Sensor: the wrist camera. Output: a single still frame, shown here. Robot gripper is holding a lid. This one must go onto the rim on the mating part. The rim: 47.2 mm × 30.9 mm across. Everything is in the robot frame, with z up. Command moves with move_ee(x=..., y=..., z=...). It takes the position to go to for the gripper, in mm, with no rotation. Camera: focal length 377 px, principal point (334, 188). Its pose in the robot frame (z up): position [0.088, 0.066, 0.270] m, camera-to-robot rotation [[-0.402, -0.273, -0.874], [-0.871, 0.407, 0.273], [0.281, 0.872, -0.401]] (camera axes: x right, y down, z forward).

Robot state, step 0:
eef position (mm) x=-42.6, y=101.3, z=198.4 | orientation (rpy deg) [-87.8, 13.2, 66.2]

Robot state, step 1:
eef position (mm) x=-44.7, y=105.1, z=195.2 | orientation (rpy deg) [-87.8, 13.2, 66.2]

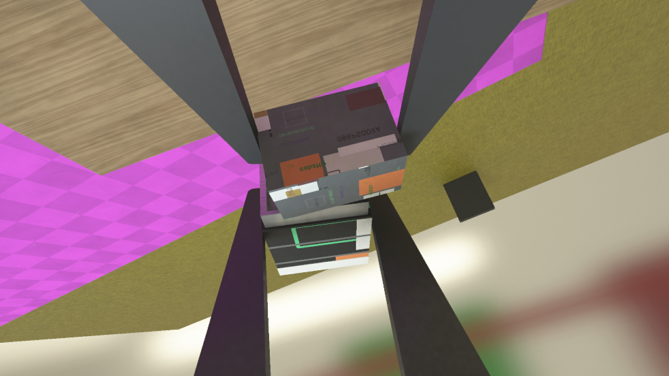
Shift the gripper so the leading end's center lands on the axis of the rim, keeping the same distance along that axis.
move_ee(x=-40.7, y=114.2, z=193.8)
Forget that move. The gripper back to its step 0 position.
move_ee(x=-42.6, y=101.3, z=198.4)
